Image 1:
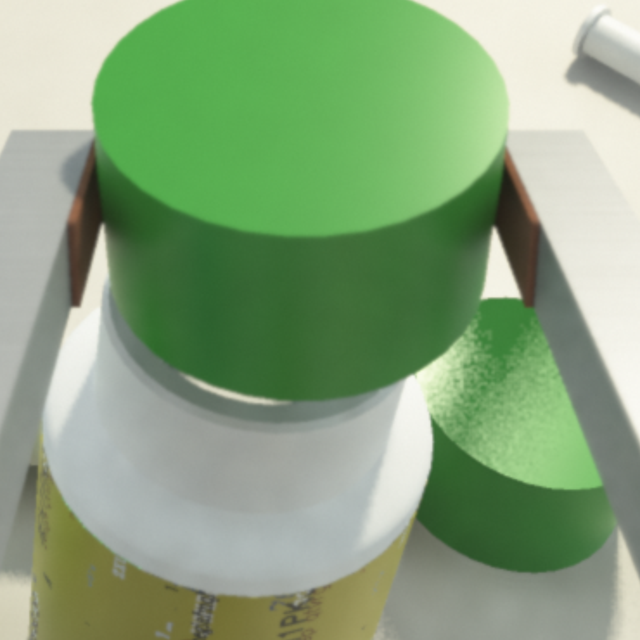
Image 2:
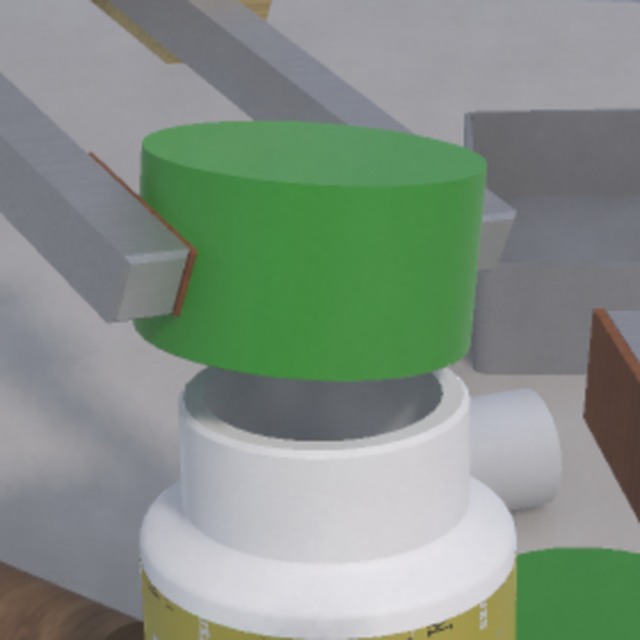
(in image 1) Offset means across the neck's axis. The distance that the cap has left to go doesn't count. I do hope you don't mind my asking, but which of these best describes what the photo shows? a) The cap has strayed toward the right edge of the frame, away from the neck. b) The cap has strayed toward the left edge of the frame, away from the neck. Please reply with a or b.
a
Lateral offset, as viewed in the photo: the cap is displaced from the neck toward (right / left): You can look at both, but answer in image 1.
Right
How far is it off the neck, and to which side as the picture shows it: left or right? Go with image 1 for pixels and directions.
3 mm to the right
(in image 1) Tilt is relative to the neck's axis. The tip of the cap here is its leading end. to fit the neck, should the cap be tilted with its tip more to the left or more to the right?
left
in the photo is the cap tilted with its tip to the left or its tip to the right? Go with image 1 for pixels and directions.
right
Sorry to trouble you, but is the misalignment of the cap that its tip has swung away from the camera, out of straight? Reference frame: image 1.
Yes
